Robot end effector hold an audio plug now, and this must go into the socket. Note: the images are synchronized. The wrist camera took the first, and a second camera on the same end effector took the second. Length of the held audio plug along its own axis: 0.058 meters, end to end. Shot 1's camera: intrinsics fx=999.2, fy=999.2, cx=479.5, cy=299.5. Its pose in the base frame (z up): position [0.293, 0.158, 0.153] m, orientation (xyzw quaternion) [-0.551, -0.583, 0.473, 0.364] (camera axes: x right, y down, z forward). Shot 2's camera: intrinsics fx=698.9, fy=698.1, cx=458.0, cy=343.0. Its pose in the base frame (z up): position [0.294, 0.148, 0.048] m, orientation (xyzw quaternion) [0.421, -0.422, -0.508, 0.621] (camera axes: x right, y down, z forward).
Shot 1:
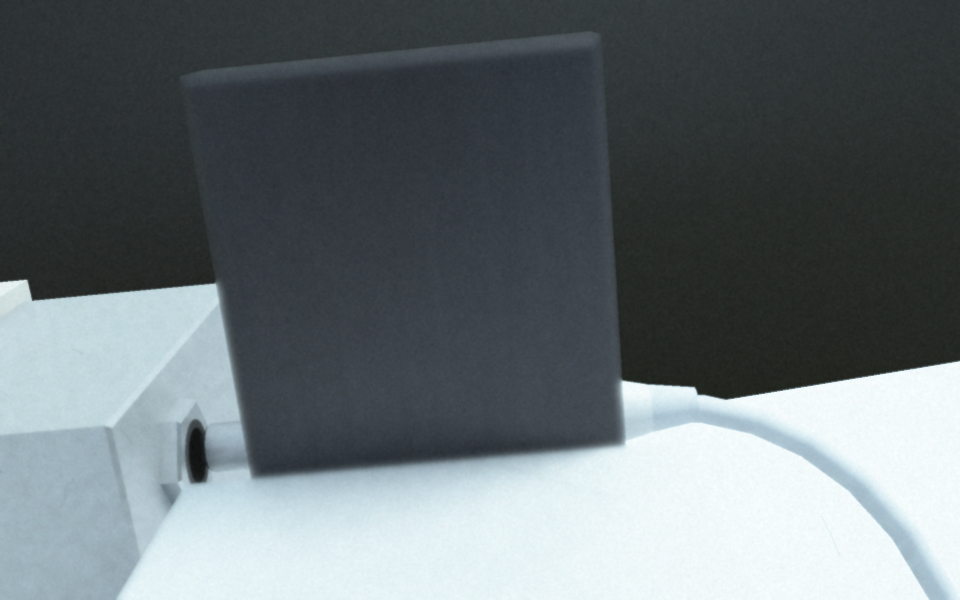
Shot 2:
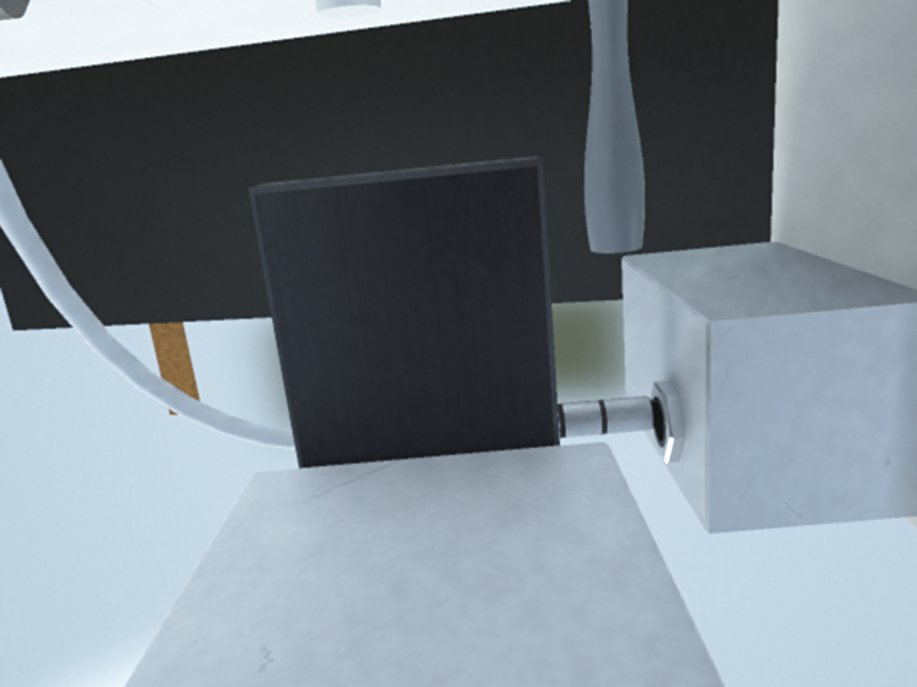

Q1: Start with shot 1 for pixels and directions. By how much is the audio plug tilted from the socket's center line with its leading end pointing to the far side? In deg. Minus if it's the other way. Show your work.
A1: Leading end at (205, 448)
50 mm back along its center line: (590, 413)
If it were straight, that would be at (590, 413)
The difference has a component of 0.0 px to the far side
At about 0.55 px/mm, that's 0.0 / 0.55 = 0.0 mm
Its tail end leans asin(0.0 / 50) = 0° that way
So: 0
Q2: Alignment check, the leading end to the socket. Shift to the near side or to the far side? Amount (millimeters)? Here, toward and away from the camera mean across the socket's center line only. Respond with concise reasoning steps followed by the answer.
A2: Shot 1: leading end at (205, 448), socket at (197, 455)
Shot 2: leading end at (653, 412), socket at (658, 421)
Let g be the gap along the axis, d the offset away from shot 1's camera, and s the offset downward in shot 1
s ≈ -0.8 mm
In shot 1 it looks 1.1 mm out along the axis: 0.95 g + 0.31 d = 1.1
In shot 2 it looks -1.7 mm across the axis (down is positive): -0.75 d - 0.66 s = -1.7
Solving: g = 0.2 mm, d = 3.0 mm
So: 3.0 mm to the near side
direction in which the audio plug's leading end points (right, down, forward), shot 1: [-1.00, 0.09, 0.03]
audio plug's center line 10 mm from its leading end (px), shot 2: (598, 417)
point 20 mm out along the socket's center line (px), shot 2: (547, 431)
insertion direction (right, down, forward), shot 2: [1.00, -0.09, -0.03]
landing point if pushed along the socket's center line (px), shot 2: (654, 412)
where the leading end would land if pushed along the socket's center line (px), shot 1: (204, 448)
